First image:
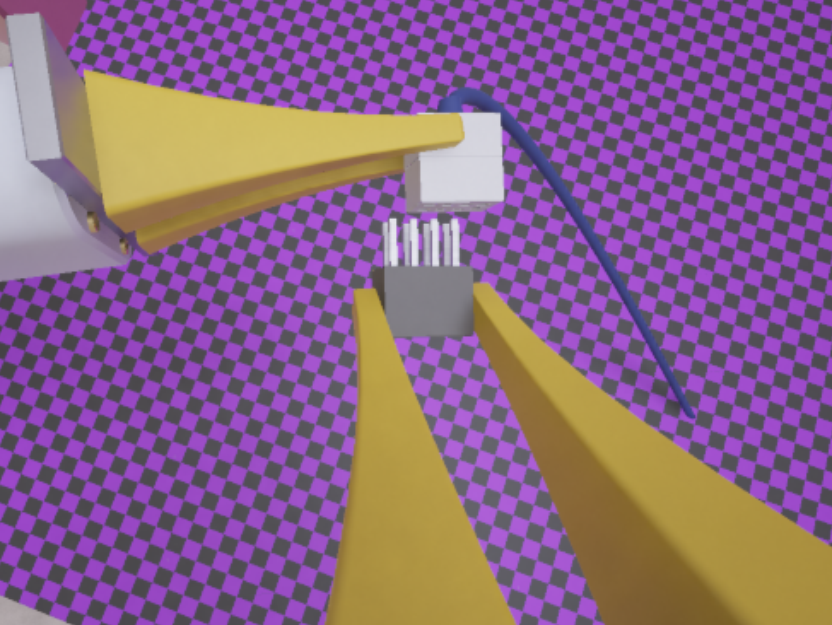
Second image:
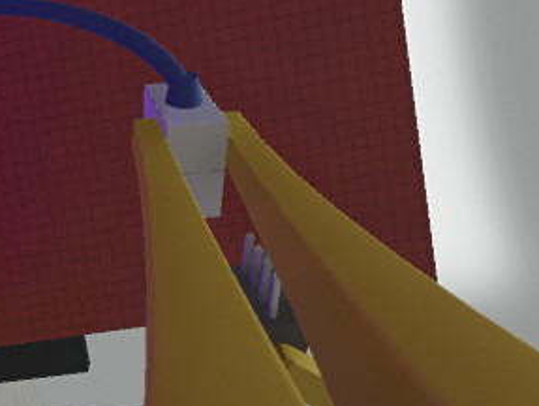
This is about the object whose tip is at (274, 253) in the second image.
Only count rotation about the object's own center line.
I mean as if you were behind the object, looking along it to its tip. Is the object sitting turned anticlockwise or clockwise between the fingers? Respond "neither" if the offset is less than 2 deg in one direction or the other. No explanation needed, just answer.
clockwise
